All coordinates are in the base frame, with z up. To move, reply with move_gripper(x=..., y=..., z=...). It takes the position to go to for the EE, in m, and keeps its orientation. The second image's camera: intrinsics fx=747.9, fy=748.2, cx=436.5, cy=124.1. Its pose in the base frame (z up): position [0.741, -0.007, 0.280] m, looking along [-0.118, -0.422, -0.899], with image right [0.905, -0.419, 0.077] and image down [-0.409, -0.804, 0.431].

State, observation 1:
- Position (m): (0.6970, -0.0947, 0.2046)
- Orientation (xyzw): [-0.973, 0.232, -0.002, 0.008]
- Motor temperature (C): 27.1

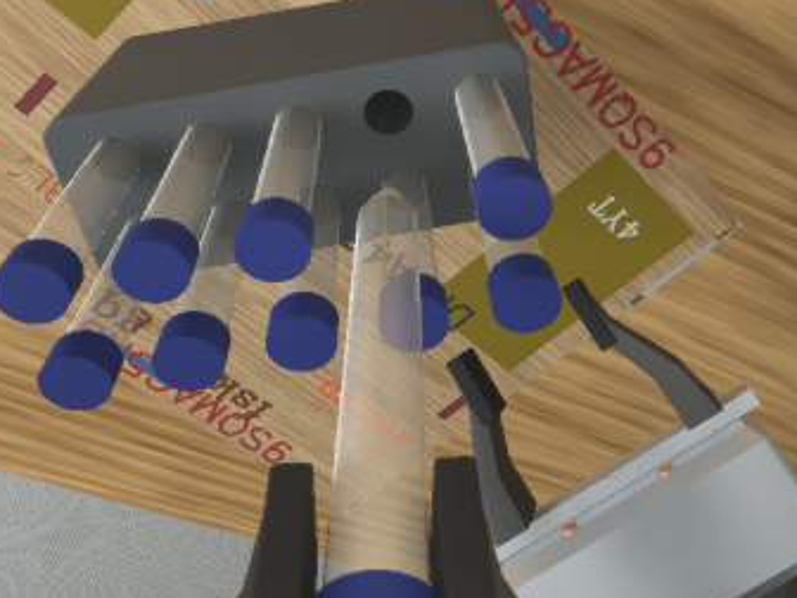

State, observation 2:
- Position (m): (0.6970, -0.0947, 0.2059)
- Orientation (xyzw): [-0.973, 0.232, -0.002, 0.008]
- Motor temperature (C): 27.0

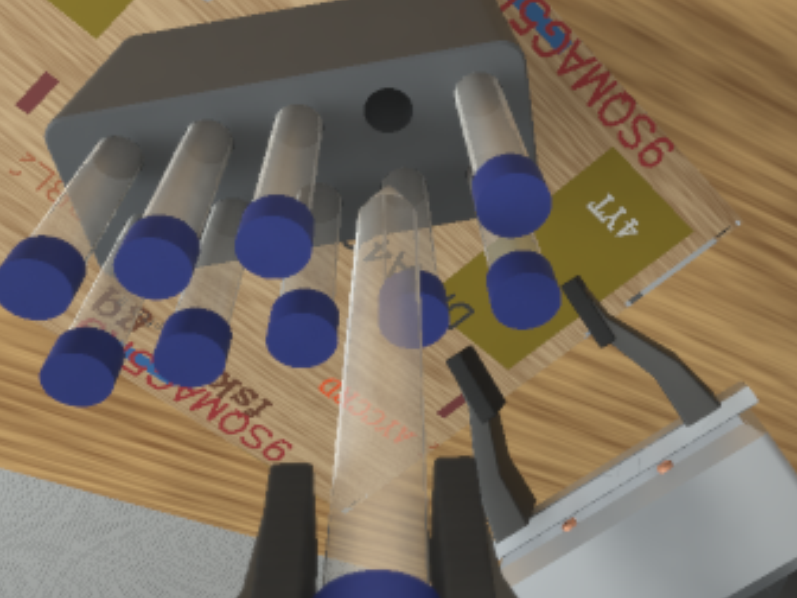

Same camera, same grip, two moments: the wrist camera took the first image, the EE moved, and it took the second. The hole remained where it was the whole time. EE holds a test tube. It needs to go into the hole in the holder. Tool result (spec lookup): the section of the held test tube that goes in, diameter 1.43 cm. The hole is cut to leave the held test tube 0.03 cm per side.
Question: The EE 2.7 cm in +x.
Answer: move_gripper(x=0.7240, y=-0.0947, z=0.2059)

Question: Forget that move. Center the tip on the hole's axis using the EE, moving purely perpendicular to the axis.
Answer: move_gripper(x=0.6996, y=-0.0912, z=0.2059)

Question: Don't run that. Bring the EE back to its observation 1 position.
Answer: move_gripper(x=0.6970, y=-0.0947, z=0.2046)
